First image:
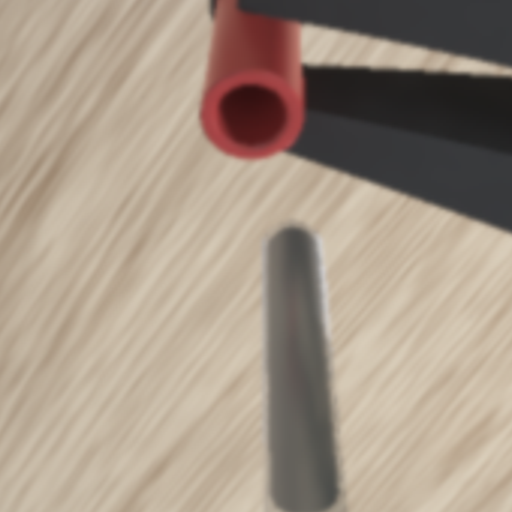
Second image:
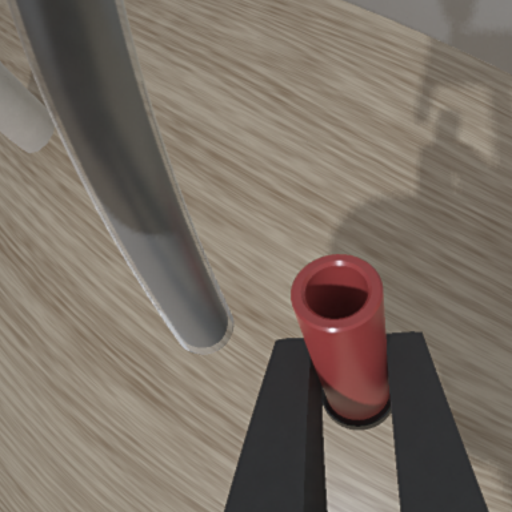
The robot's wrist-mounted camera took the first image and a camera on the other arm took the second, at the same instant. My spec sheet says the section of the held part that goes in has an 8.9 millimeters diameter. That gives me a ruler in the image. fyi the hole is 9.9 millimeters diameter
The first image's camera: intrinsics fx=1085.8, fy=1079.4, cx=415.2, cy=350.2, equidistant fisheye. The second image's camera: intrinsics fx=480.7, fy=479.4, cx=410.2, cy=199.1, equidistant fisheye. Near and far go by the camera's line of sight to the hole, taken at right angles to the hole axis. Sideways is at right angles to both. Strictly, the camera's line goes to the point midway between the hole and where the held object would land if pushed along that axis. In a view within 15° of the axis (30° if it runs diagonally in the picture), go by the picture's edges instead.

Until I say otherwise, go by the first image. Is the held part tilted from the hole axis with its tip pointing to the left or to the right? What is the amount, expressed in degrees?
1° left

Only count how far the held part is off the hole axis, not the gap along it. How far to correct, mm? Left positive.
6.2 mm

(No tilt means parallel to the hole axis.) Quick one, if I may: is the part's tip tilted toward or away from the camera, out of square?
Away

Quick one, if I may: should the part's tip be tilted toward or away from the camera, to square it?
Toward

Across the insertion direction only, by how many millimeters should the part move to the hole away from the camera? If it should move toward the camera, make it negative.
-19.4 mm

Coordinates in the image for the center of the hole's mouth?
(250,117)

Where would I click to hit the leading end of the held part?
(291,243)

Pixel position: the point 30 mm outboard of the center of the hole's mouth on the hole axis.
(243,235)

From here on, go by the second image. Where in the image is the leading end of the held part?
(206,329)

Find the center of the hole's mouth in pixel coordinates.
(336,289)

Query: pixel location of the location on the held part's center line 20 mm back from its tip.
(160,243)

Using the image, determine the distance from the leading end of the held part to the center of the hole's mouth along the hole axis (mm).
2.7

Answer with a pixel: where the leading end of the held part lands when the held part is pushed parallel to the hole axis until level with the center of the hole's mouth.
(212,338)

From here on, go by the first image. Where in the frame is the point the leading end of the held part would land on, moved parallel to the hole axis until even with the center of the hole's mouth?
(291,234)

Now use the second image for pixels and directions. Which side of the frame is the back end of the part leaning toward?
Right

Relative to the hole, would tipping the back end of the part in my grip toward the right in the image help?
No
